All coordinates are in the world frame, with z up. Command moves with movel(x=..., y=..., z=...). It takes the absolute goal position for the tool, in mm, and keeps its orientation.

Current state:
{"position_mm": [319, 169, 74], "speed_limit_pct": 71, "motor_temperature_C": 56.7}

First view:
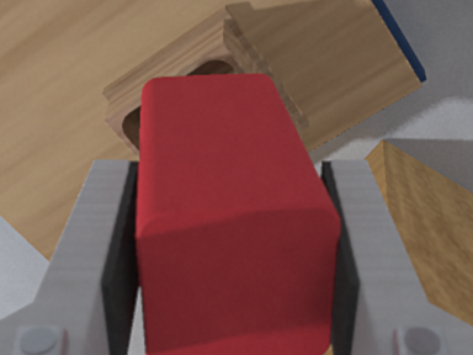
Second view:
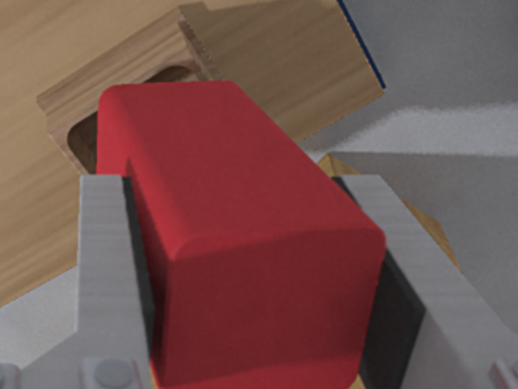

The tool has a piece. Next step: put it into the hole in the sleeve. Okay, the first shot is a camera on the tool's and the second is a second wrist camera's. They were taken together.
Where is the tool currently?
[319, 169, 74]
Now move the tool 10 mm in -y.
movel(x=319, y=159, z=74)
